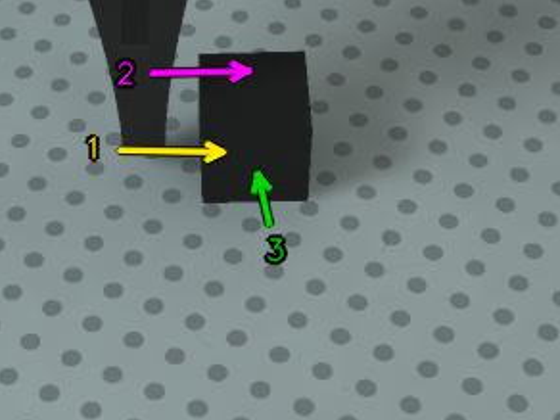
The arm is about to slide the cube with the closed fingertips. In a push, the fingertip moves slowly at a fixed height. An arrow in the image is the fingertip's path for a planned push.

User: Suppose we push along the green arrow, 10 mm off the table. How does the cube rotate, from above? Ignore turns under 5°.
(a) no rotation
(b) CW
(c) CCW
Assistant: a
